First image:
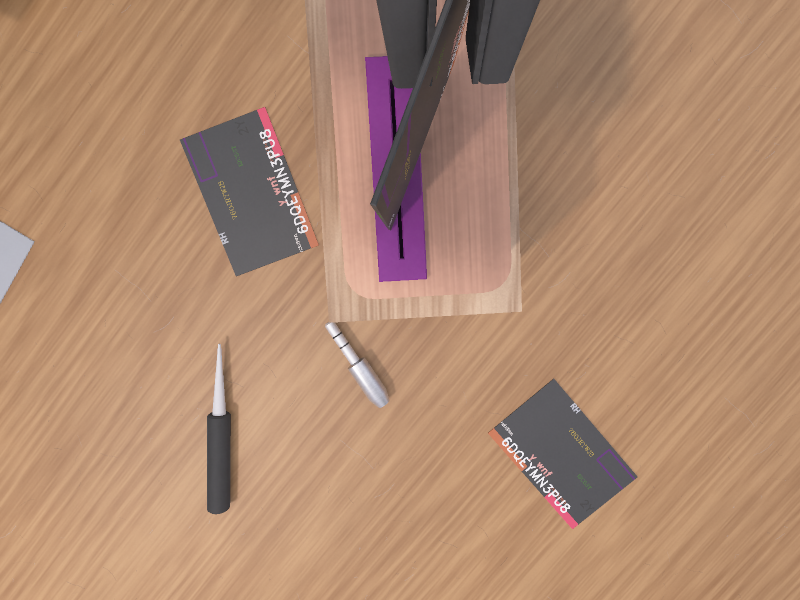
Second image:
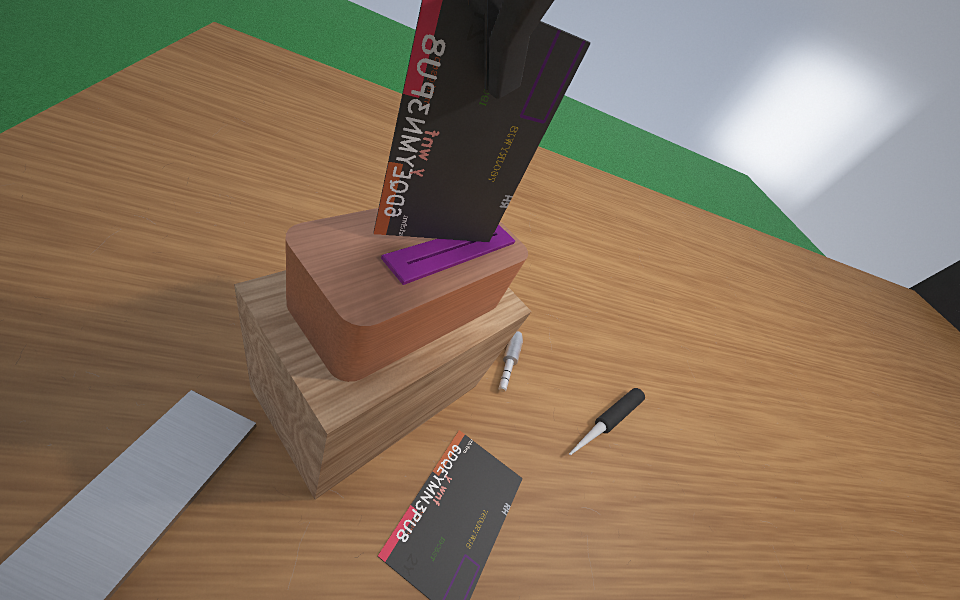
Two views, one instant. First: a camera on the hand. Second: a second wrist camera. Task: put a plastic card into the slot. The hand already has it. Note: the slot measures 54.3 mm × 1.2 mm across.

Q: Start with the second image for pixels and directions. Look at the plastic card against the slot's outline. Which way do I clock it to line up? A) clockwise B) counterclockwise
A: B

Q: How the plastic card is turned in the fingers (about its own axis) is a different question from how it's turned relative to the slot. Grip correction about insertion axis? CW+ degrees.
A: -24°

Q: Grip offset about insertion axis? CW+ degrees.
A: +24°

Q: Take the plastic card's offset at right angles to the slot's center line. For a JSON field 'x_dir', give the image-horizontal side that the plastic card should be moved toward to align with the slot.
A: right

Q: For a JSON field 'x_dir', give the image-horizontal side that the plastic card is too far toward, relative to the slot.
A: left
